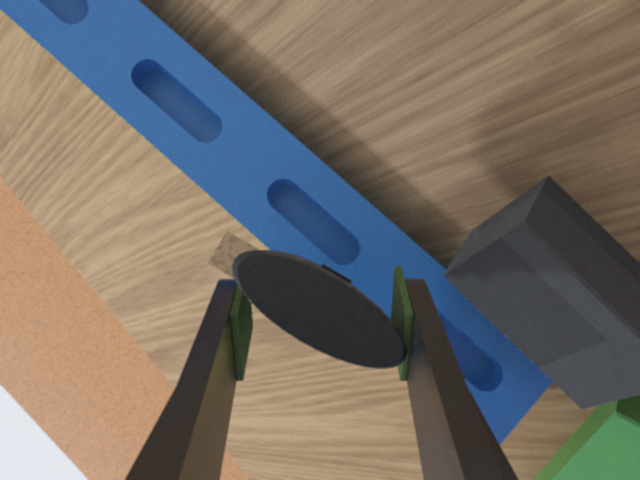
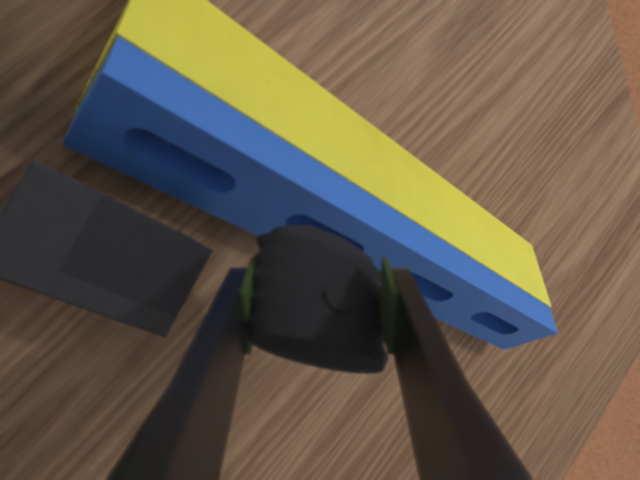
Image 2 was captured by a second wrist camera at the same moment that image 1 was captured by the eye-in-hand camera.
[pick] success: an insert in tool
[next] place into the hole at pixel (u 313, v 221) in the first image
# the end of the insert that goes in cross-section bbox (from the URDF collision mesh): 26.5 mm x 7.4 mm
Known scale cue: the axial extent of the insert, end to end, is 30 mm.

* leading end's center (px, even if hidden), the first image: (317, 295)
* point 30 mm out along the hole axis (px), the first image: (310, 206)
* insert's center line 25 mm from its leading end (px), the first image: (319, 308)
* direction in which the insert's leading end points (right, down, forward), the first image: [-0.03, 0.03, 1.00]
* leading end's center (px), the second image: (323, 235)
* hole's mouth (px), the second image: (326, 236)
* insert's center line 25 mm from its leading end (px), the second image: (320, 333)
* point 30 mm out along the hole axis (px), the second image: (327, 338)
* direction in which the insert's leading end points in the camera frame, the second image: [0.03, -0.80, 0.60]
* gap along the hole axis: 1.14 cm
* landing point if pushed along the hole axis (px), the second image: (323, 198)
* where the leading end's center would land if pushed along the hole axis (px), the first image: (317, 293)
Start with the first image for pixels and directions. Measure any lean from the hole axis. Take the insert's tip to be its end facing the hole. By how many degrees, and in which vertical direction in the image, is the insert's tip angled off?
2.5° up
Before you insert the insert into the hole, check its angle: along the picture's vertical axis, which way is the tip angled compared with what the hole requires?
Up
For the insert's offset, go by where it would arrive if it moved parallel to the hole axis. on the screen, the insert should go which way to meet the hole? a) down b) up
b
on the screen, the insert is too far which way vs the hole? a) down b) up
a
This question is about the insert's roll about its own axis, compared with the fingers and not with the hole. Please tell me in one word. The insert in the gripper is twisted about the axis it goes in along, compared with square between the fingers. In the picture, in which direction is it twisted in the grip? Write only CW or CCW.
CW
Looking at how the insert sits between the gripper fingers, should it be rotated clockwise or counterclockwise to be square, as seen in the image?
Counterclockwise
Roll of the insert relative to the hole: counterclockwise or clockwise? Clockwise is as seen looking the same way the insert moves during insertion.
counterclockwise
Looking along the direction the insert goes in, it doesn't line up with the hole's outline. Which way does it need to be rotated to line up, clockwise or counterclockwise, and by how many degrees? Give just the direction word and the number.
clockwise 11.3
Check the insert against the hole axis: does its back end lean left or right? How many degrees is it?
right, 1.4 deg
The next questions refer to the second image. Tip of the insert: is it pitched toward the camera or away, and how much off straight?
Away, 2.6°
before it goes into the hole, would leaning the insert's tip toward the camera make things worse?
no
